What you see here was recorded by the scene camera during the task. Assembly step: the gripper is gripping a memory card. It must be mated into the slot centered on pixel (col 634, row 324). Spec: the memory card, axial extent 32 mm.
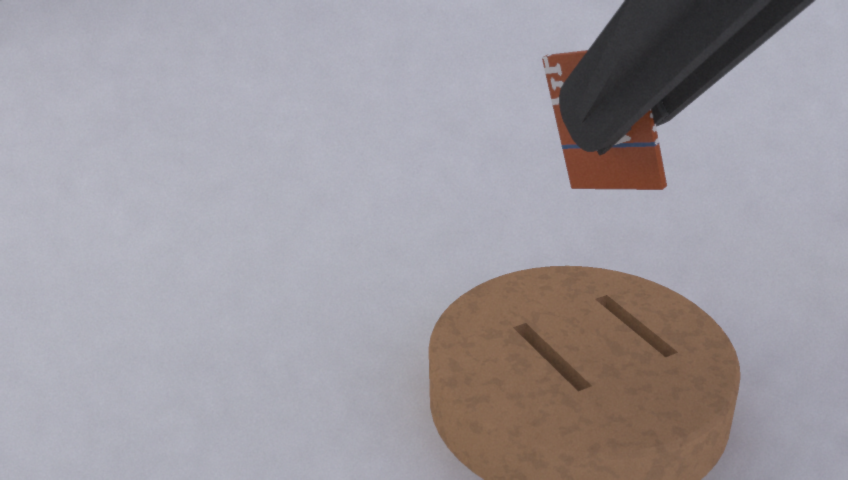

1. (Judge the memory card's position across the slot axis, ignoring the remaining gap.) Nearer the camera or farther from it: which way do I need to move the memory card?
Nearer the camera.
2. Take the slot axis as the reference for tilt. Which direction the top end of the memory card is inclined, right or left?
It is inclined to the left.
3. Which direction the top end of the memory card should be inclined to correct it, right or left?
It should be inclined to the right.
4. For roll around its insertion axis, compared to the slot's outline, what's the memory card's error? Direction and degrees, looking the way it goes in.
Counterclockwise 22°
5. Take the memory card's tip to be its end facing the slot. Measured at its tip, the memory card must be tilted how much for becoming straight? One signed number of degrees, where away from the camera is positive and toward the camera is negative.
+7°
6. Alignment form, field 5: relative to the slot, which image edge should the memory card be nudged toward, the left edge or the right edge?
Right edge
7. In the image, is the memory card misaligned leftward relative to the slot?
Yes
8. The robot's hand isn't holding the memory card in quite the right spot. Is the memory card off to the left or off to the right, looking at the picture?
It's off to the left.
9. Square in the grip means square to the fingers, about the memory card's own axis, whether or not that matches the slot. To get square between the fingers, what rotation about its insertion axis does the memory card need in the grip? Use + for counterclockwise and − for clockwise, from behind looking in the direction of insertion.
-25°
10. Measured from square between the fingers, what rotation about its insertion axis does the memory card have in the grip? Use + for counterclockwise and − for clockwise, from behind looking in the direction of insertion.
25°
